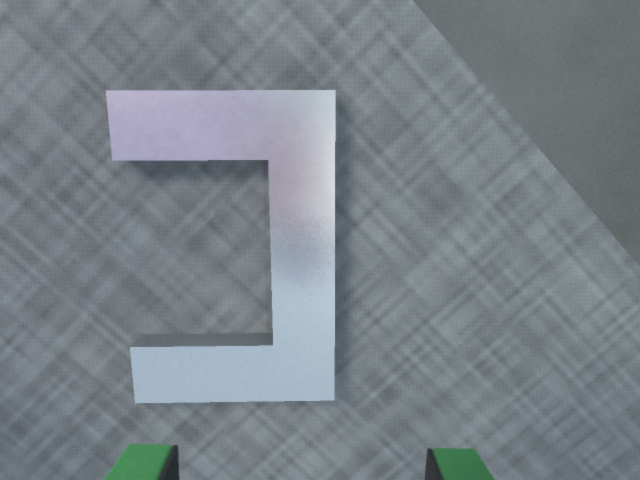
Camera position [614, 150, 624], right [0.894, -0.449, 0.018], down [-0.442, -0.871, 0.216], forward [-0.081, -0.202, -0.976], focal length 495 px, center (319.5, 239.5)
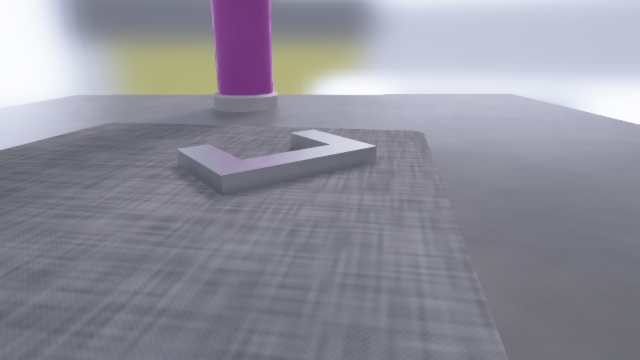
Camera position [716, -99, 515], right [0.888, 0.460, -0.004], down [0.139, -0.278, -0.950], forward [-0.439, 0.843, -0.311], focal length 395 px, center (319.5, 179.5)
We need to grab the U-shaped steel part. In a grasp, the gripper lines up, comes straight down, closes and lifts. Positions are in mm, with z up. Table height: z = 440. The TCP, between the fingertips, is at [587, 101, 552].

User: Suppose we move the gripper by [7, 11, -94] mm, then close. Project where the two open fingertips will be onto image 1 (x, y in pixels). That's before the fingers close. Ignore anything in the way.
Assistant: [249, 255] and [368, 258]

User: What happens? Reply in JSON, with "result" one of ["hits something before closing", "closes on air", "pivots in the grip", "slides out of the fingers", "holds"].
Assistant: {"result": "closes on air"}

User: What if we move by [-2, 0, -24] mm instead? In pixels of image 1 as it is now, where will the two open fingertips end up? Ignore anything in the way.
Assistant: [200, 399] and [391, 402]

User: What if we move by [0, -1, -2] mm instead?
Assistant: [183, 466] and [423, 469]

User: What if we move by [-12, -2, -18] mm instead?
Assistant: [156, 442] and [356, 444]

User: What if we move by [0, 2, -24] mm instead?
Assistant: [204, 387] and [395, 390]
